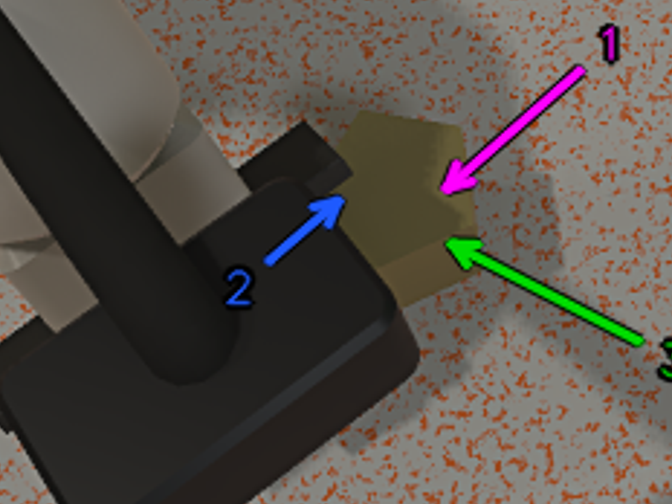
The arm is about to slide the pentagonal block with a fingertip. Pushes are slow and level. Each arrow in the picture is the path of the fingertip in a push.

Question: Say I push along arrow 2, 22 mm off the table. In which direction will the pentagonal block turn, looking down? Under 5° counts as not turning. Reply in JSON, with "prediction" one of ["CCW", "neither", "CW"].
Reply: {"prediction": "CW"}
